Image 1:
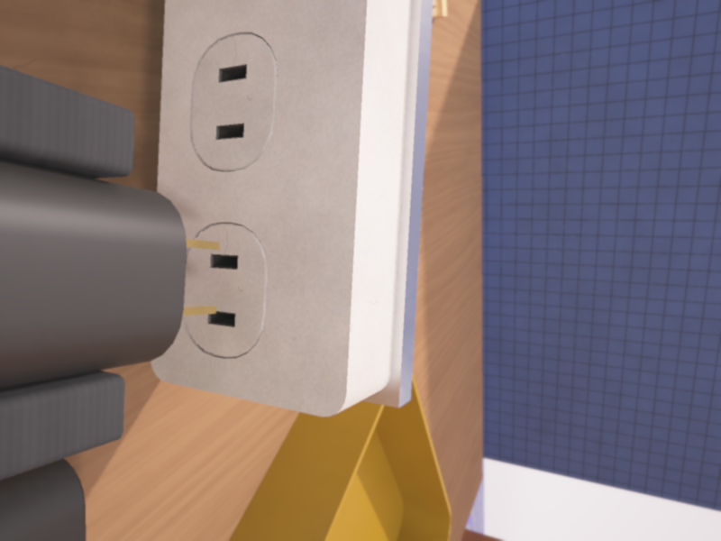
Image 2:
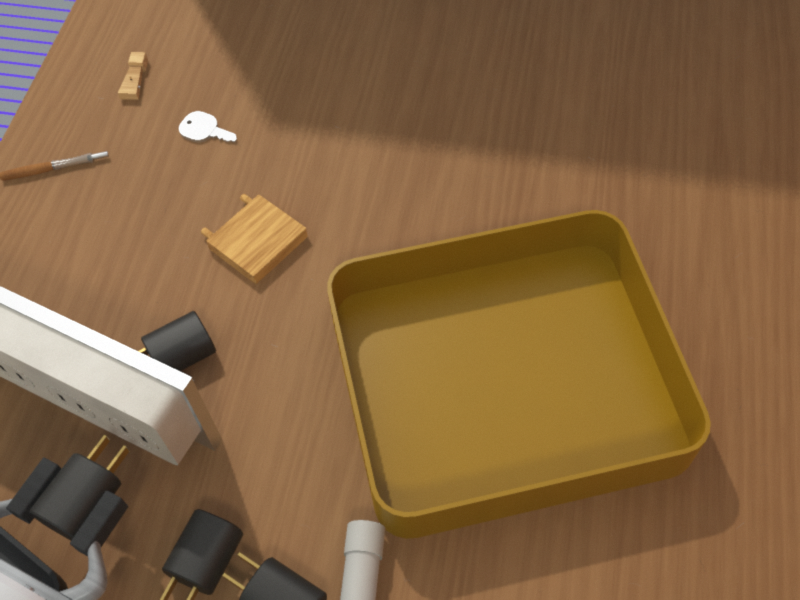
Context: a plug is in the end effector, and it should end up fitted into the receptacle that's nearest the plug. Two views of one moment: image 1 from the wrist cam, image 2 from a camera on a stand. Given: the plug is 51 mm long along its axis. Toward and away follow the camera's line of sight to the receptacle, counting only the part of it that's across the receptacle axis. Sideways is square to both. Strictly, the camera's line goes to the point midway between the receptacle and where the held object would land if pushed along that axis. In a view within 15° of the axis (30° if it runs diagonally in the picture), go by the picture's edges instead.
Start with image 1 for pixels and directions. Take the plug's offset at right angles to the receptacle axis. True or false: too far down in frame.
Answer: False
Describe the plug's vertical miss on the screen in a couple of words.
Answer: Too far up
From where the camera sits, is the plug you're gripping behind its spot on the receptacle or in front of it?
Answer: In front
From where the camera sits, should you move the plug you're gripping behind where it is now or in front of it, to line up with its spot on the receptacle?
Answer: Behind
